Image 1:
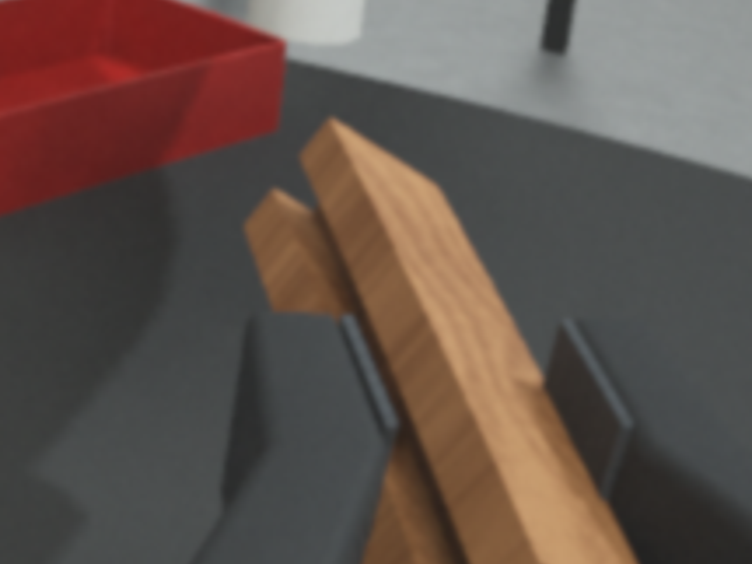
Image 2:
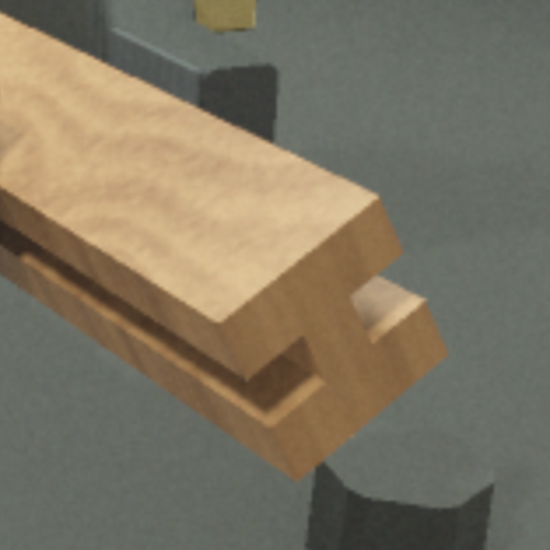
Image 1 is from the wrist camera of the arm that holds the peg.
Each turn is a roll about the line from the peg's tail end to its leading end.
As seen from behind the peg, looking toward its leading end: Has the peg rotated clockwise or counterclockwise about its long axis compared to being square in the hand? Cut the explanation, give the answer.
clockwise
